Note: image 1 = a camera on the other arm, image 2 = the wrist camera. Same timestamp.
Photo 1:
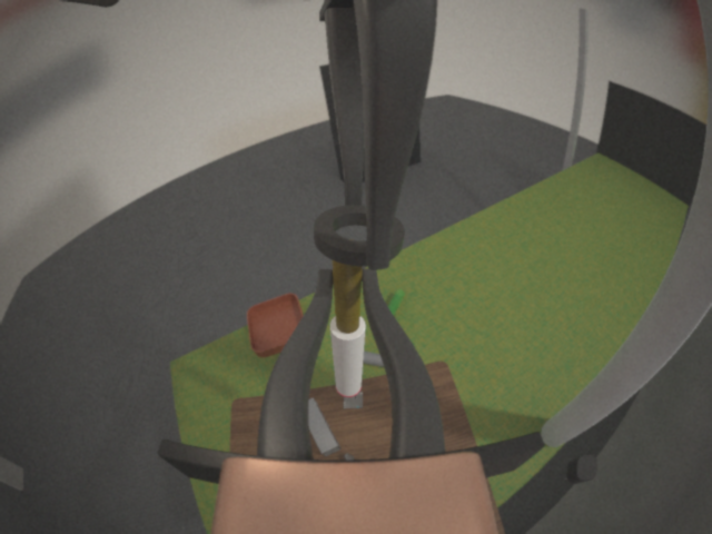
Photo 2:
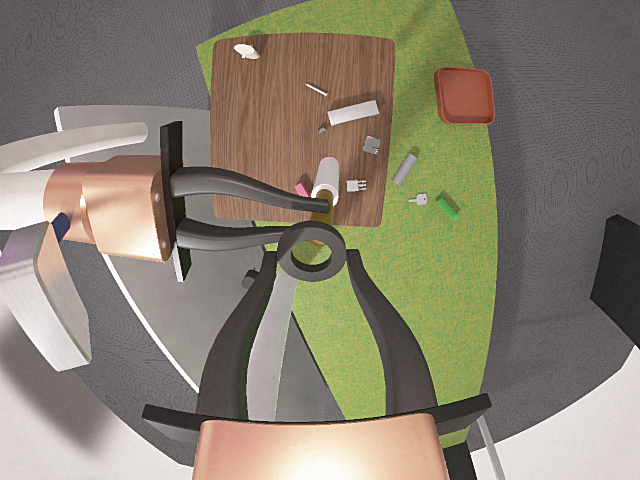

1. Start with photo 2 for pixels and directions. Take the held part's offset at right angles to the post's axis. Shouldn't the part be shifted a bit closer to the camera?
Yes
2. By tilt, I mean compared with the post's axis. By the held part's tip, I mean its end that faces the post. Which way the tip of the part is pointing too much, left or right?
It points too much to the left.
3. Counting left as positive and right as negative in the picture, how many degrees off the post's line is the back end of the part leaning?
-4.1°
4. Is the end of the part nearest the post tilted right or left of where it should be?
left
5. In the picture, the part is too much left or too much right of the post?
Too much left
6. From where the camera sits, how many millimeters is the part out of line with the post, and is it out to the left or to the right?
2.9 mm, to the left
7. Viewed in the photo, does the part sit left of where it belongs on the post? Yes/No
Yes
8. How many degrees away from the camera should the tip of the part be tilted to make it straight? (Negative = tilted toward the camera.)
3.3°
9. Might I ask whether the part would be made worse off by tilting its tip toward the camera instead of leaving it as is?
Yes
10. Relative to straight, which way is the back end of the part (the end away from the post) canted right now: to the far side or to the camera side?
Far side
